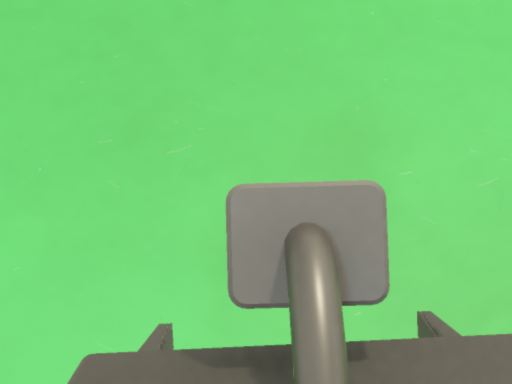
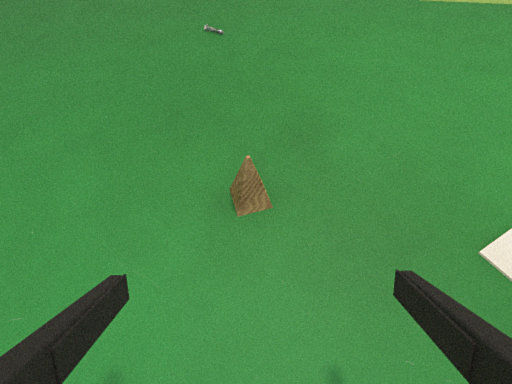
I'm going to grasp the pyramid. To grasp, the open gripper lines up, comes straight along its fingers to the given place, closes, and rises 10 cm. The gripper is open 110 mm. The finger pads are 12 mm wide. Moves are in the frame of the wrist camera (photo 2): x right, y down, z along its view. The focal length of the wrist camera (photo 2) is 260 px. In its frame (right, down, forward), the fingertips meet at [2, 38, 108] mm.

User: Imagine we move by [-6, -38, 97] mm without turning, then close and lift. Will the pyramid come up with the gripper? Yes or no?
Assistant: No
